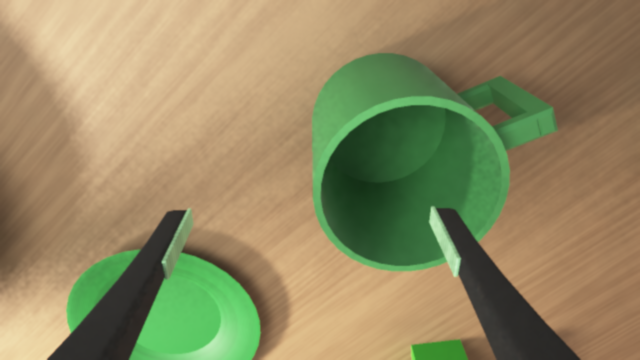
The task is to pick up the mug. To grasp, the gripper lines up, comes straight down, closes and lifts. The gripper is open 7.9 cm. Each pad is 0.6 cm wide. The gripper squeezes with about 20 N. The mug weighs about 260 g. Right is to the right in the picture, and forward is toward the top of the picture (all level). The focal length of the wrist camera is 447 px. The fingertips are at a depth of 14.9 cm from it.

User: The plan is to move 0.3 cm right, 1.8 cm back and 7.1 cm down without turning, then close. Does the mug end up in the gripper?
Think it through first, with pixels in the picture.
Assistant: Open fingertips: (236, 174) and (396, 173)
Their height above the table: 7.0 cm
Way in: clear.
The fingers overlap it by 2.5 cm from their tips.
Width at the pads: 0.3 cm
Once gripped, the pads press on it head-on.
Weight: about 260 g
Center of mass: (400, 142), 4.7 cm horizontally from the middle of where it's gripped
The pads can hold that.
Answer: Yes.

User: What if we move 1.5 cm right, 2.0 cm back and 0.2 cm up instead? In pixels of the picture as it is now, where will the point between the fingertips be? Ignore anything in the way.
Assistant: (356, 266)

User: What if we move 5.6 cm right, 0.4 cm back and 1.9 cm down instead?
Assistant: (460, 198)
